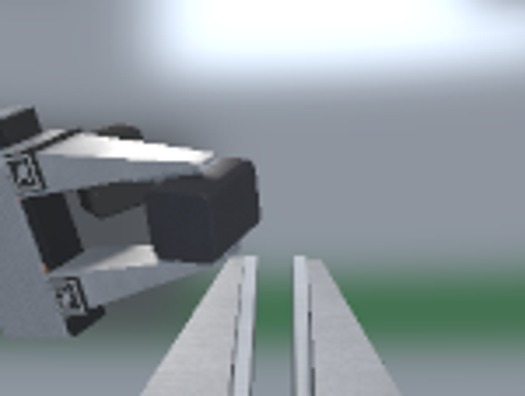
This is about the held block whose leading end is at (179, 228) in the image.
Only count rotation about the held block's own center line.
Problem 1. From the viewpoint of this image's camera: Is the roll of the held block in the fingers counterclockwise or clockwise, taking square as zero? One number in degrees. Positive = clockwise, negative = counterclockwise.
10

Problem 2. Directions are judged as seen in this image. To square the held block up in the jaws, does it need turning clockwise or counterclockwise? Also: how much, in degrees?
Counterclockwise, 10°
